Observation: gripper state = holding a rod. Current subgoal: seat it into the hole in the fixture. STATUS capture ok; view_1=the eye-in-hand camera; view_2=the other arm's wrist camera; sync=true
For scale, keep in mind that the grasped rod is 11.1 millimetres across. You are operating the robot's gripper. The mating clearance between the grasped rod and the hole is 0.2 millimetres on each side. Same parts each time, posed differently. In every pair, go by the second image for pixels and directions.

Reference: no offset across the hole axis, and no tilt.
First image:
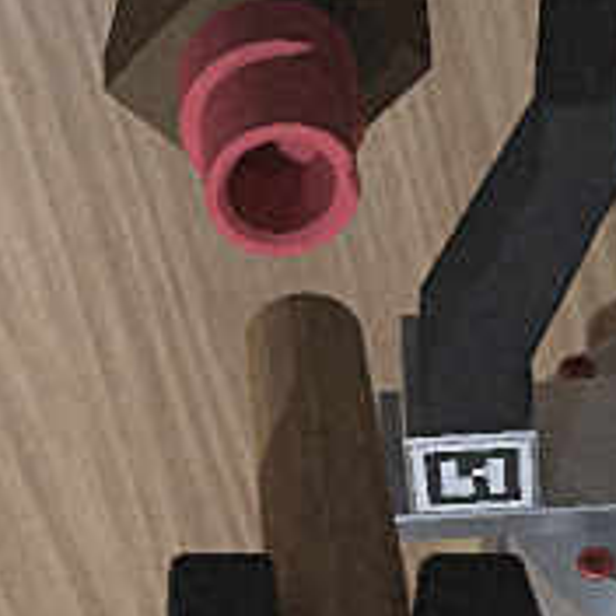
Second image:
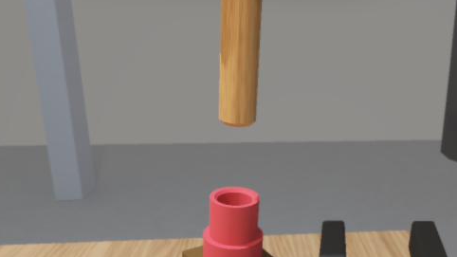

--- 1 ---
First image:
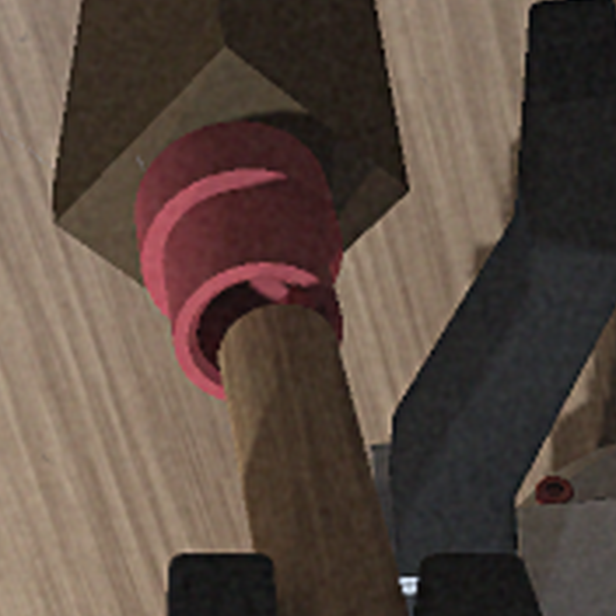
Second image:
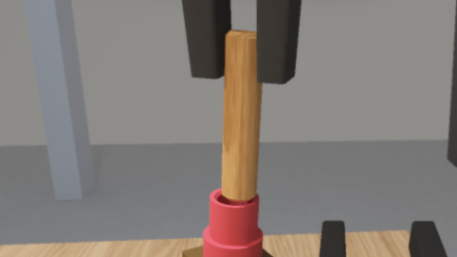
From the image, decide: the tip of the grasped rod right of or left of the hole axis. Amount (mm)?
Right, 1.3 mm
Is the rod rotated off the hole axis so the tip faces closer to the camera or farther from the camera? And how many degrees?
0°
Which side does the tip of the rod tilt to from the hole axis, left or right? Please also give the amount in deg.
0°
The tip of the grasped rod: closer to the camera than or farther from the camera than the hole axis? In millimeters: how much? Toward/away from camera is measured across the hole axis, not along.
Closer, 1.2 mm

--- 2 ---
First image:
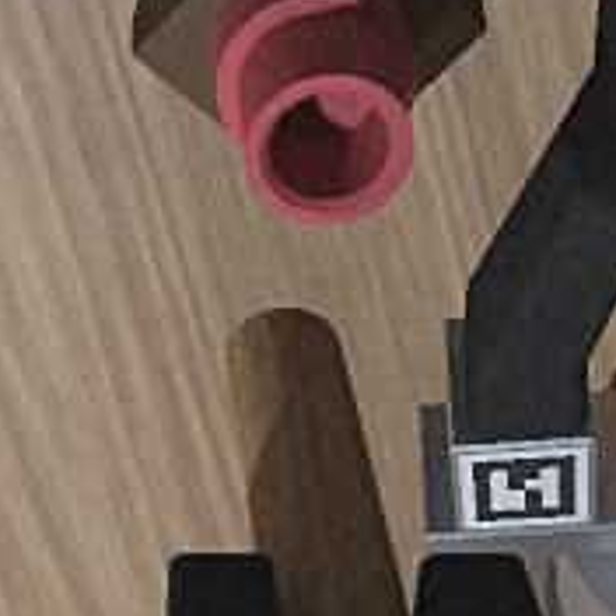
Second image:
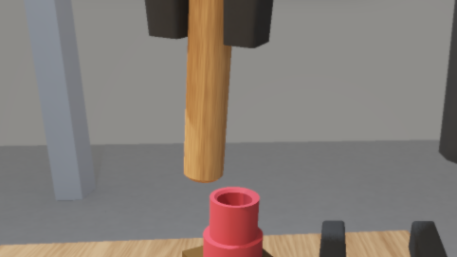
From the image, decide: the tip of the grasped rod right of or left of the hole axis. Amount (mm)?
Left, 9.6 mm
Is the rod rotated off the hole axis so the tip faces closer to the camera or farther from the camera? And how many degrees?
Farther, 1°
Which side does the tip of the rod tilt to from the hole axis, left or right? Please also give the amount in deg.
Left, 2°
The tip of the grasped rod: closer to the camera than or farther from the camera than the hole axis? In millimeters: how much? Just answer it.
Closer, 12.0 mm

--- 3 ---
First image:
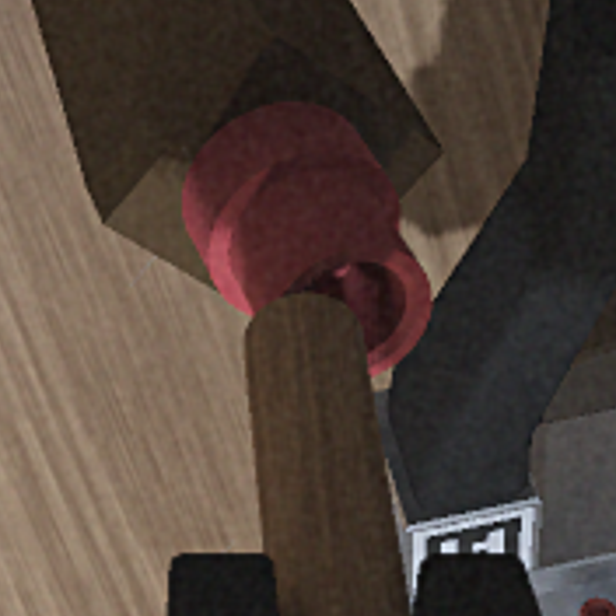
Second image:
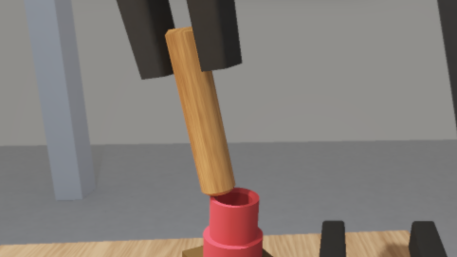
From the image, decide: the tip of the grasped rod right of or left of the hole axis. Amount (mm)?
Left, 5.0 mm
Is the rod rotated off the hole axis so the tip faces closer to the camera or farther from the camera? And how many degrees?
Closer, 5°
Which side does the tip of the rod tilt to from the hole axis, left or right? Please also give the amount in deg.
Right, 13°
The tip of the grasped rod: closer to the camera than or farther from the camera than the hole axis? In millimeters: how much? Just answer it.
Farther, 1.7 mm
